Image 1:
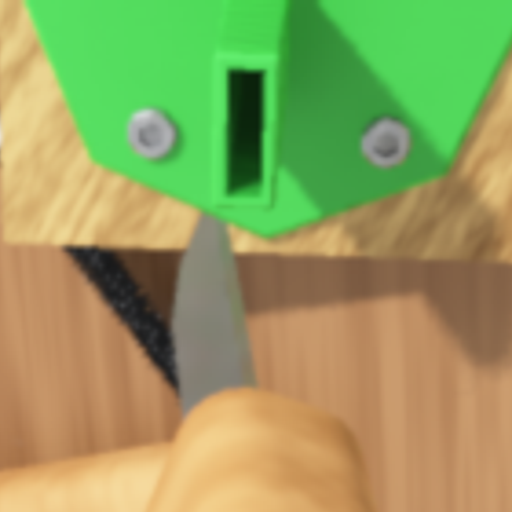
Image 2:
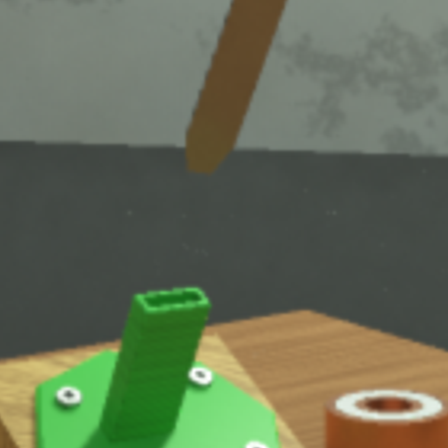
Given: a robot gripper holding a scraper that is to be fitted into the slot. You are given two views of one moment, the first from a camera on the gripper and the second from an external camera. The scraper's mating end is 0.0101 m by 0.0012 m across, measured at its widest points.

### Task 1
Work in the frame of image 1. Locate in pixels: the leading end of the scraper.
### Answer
(194,239)
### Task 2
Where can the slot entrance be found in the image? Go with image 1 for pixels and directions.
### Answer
(244,134)
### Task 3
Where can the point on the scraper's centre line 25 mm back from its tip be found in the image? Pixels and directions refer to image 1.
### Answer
(211,357)
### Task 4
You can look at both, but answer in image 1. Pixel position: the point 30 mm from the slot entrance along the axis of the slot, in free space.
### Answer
(227,242)
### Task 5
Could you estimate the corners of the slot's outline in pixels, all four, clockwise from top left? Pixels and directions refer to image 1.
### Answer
(227,67), (266,69), (262,198), (224,196)
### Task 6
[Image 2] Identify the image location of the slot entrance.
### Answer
(172,298)
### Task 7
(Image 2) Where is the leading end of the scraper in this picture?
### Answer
(198,171)
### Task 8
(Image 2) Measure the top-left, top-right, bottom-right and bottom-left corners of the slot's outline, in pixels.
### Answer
(141,296), (195,290), (204,300), (149,307)
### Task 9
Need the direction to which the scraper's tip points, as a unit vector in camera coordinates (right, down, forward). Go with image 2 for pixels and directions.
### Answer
[-0.33, 0.82, 0.47]
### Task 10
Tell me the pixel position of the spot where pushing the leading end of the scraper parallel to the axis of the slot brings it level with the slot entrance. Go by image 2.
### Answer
(165,290)
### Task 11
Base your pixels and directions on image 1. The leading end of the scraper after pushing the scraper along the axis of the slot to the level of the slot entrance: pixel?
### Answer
(214,134)
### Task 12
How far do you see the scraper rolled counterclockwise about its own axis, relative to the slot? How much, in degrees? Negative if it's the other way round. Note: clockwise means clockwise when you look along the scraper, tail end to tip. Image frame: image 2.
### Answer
-20
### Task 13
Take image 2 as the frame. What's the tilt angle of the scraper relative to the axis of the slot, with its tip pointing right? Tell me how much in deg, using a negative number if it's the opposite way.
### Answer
-3
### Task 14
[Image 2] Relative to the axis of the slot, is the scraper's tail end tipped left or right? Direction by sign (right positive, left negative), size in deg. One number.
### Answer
+3
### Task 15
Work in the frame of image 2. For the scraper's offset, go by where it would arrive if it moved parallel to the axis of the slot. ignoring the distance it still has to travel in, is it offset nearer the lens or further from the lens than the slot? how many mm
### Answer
further from the lens, 2.4 mm
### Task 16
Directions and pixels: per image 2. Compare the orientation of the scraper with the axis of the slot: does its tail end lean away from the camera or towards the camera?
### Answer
towards
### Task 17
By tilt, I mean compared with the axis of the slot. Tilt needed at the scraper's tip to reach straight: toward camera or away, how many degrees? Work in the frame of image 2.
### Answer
Toward, 6°
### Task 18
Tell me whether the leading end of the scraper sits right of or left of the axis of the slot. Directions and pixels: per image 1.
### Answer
left
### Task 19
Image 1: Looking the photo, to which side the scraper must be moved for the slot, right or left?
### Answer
Right
